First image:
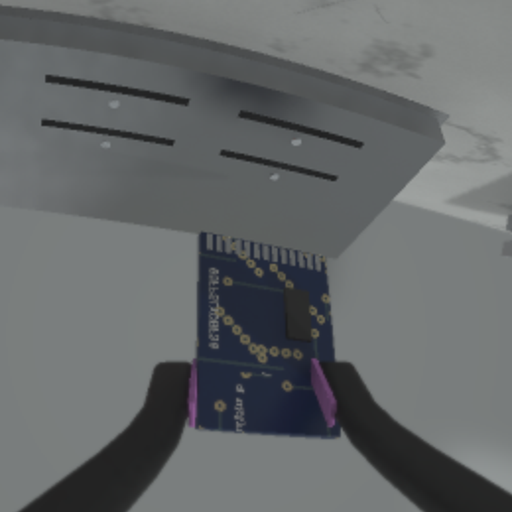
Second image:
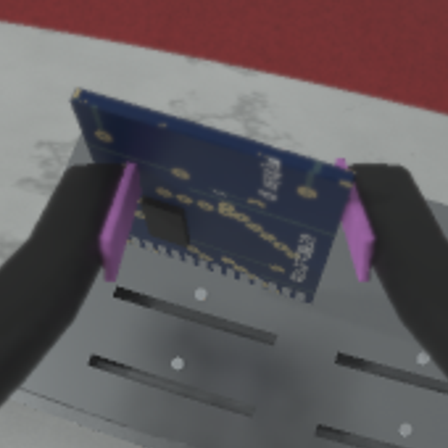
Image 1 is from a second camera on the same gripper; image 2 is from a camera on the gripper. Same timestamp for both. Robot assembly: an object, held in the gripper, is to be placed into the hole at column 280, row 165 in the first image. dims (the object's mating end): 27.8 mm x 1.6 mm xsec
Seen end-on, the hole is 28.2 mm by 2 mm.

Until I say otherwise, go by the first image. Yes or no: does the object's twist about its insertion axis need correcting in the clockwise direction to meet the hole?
No
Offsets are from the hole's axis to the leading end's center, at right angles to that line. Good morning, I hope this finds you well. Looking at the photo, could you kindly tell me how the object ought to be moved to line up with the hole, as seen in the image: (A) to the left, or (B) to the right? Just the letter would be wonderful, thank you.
B
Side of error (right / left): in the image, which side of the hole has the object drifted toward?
Left
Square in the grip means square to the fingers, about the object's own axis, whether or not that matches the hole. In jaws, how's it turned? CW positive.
+19°
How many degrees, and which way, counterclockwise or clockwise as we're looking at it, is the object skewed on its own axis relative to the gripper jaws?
19 degrees clockwise
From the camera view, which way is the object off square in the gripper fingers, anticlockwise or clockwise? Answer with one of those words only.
clockwise
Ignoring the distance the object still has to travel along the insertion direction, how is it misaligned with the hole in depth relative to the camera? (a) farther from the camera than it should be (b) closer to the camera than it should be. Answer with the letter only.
a
